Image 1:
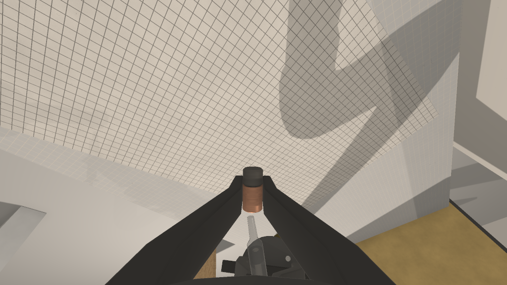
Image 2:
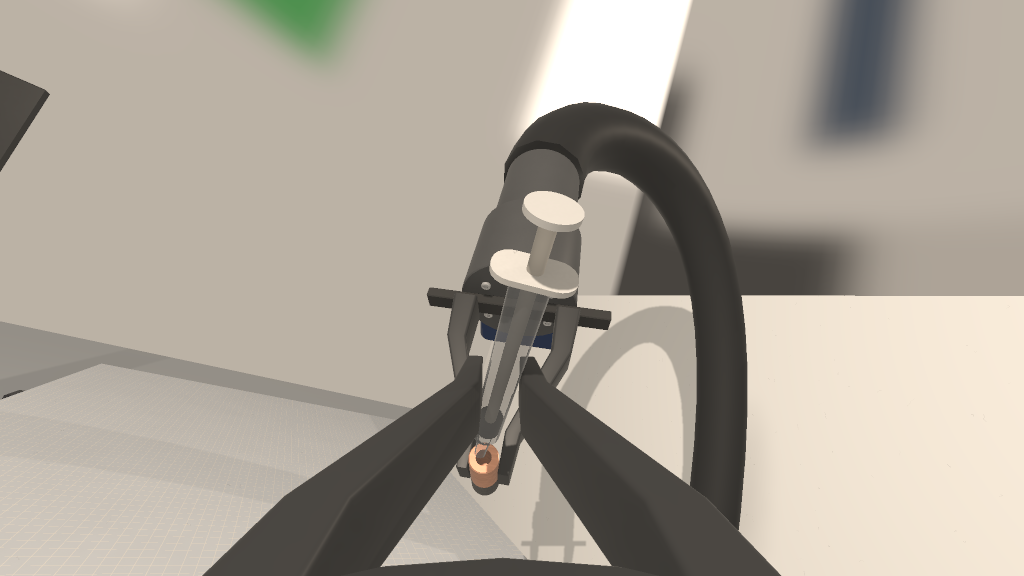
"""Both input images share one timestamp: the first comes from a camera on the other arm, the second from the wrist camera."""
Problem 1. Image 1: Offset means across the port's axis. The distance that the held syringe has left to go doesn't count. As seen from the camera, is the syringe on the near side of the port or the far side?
far
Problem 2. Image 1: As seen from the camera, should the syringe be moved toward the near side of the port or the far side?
near
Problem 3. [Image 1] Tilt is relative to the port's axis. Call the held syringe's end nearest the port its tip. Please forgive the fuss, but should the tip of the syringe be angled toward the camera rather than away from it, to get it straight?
Yes
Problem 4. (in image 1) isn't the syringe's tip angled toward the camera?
no
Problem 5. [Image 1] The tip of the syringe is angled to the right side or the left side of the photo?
It is angled to the left side.
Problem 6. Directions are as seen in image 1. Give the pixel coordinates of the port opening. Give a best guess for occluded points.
x=252, y=208
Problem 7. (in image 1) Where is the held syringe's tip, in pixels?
x=250, y=216
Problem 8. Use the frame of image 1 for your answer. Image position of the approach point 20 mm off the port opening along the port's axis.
x=251, y=241
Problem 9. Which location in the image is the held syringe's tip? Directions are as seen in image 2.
x=479, y=452
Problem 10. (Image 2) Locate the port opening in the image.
x=483, y=457
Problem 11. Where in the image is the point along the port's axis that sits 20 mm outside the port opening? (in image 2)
x=481, y=432
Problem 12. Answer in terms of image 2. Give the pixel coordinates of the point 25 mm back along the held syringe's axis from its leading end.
x=490, y=419
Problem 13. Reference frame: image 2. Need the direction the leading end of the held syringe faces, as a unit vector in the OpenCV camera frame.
[-0.19, 0.72, 0.67]
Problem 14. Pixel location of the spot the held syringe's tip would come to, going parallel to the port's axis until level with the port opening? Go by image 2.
x=480, y=458
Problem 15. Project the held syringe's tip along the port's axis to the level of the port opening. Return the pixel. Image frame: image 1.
x=250, y=208
